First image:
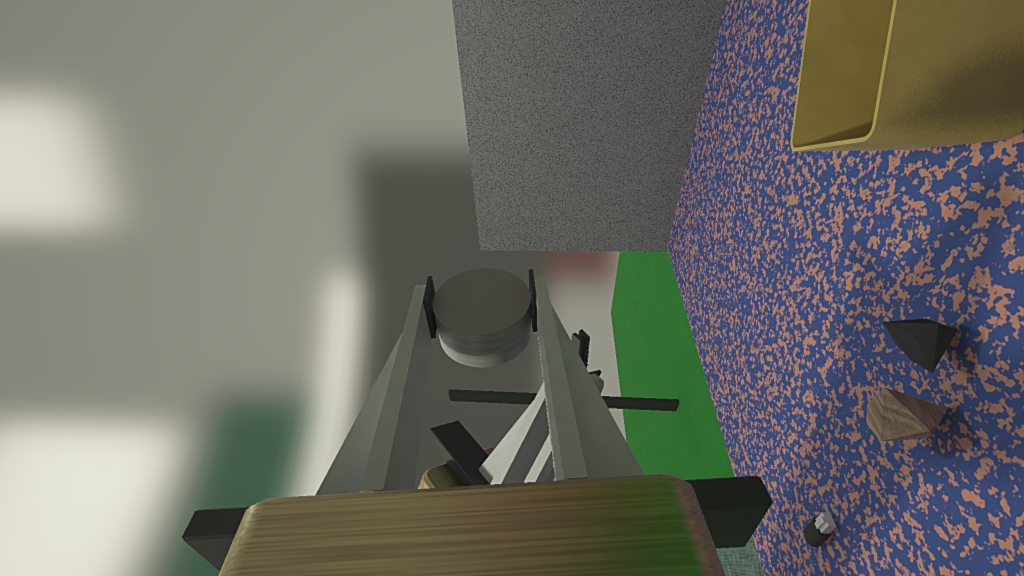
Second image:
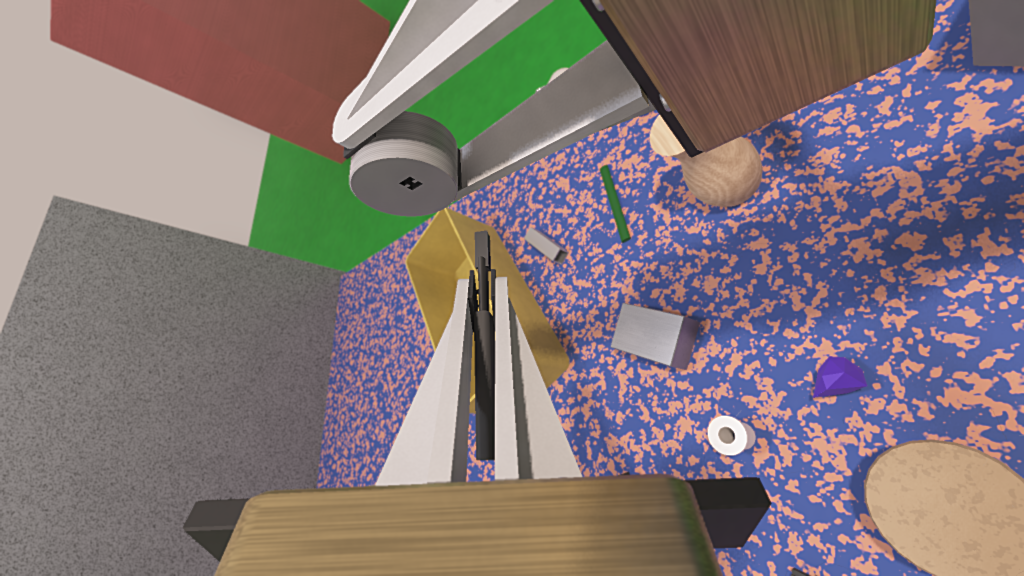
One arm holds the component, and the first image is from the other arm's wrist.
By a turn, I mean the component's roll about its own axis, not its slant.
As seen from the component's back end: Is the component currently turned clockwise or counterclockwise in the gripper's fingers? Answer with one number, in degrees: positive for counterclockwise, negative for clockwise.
+9
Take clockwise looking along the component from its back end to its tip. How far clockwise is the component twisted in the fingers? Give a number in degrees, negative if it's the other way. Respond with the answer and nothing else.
-9
